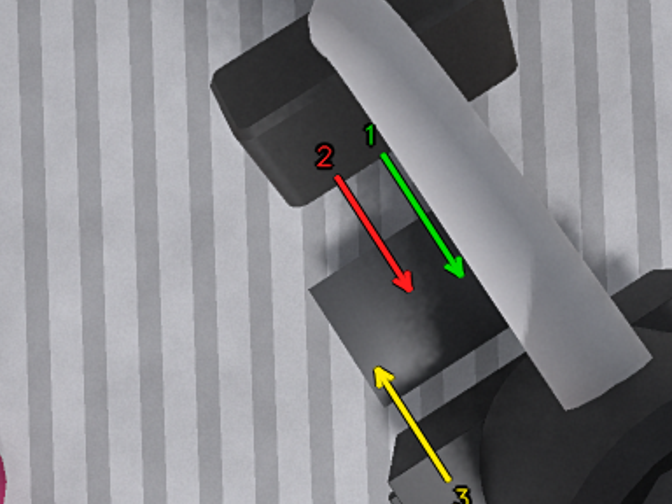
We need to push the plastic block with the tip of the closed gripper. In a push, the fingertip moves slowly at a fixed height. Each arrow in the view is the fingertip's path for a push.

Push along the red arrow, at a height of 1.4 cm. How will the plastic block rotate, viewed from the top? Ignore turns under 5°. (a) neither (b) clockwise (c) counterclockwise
a

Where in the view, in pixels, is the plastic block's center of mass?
(416, 301)

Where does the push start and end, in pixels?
From (337, 177) to (409, 288)
